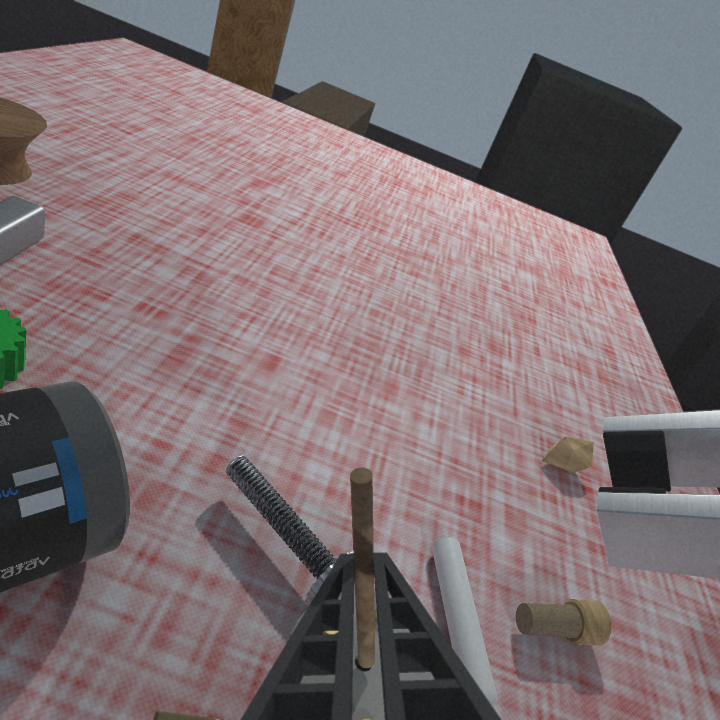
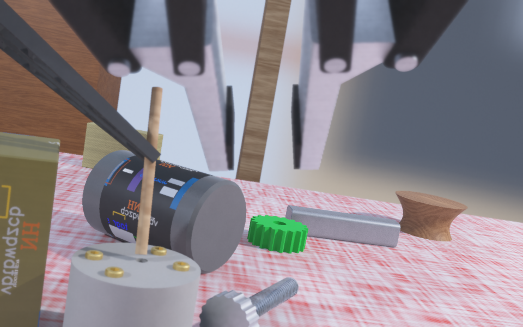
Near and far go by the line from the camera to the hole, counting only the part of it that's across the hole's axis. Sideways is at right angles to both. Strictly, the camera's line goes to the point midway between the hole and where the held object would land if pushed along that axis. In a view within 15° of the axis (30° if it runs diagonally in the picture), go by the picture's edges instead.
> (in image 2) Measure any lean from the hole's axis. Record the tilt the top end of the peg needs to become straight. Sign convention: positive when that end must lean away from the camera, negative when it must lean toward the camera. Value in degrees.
-20°
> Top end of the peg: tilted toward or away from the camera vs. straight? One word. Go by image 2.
away
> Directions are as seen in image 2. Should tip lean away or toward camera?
away
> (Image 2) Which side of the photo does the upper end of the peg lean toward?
The left.
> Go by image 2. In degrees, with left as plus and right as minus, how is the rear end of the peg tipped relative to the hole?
+3°
